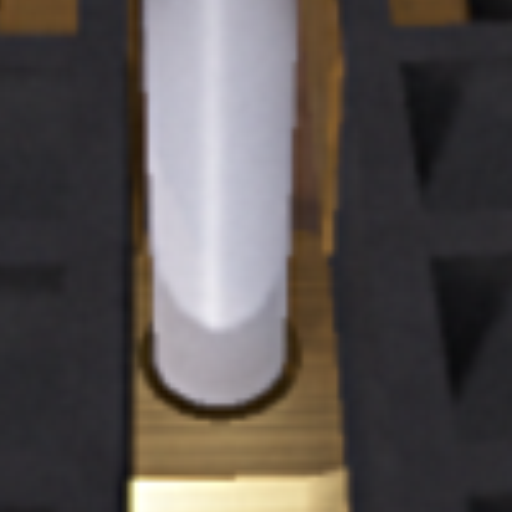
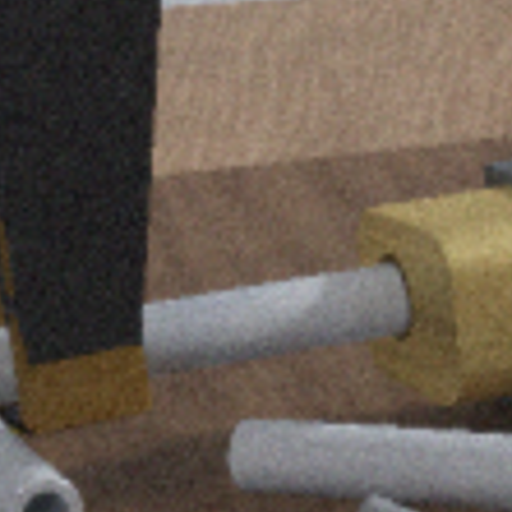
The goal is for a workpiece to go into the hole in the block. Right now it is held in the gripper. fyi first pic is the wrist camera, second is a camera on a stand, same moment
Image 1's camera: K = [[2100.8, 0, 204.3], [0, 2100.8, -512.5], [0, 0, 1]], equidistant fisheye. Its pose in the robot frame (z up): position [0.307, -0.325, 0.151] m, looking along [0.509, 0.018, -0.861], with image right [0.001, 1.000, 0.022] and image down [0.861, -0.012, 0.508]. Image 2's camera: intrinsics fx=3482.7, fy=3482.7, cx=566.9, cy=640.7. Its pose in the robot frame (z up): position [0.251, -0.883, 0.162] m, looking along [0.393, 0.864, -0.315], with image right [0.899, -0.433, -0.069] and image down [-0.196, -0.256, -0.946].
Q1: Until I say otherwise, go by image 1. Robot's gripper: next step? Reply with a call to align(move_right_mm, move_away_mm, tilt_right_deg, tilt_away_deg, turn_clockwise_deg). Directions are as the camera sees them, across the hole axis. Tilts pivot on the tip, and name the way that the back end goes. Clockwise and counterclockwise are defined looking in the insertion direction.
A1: align(0.0, -0.2, 0, 0, 0)
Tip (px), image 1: (219, 353)
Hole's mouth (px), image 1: (220, 355)
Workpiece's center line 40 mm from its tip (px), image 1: (221, 79)
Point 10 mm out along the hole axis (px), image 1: (220, 295)
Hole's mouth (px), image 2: (394, 297)
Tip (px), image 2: (394, 298)
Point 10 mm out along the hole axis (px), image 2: (342, 306)
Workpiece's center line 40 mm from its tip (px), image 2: (181, 335)
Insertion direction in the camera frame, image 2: [0.90, -0.20, 0.39]
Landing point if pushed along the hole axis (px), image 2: (394, 298)
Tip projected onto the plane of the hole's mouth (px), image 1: (219, 354)
